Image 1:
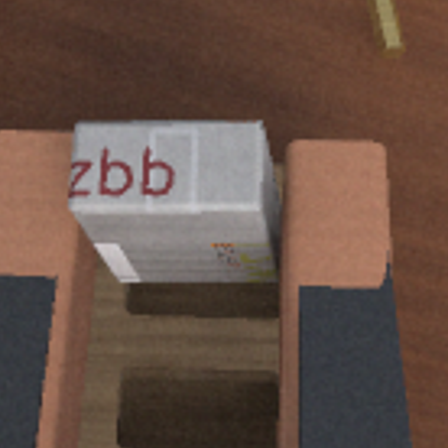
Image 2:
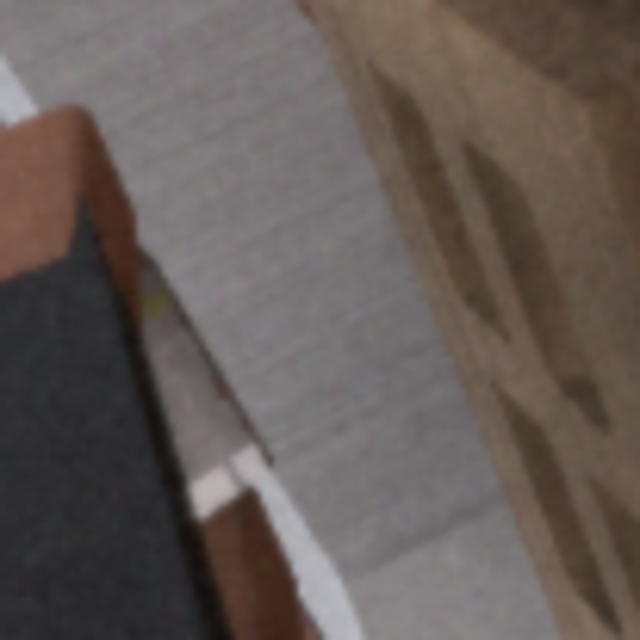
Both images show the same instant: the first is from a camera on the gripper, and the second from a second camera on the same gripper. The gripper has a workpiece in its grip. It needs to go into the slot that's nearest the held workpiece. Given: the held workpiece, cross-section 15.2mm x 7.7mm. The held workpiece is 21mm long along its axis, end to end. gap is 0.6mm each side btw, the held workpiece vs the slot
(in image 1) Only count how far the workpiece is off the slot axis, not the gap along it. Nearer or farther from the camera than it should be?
nearer

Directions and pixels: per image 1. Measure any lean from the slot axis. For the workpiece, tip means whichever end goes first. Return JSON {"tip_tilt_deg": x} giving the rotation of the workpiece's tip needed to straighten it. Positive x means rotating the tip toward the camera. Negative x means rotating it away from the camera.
{"tip_tilt_deg": 2}

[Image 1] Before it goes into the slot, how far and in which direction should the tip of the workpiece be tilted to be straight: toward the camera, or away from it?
2° toward the camera

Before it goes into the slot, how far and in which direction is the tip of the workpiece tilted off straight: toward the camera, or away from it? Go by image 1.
2° away from the camera

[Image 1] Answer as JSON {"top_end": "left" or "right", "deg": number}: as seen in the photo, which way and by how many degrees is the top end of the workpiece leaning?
{"top_end": "left", "deg": 6}

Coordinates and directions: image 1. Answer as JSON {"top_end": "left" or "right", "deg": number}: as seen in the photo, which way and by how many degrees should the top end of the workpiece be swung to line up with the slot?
{"top_end": "right", "deg": 6}

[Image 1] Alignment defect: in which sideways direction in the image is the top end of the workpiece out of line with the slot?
Left
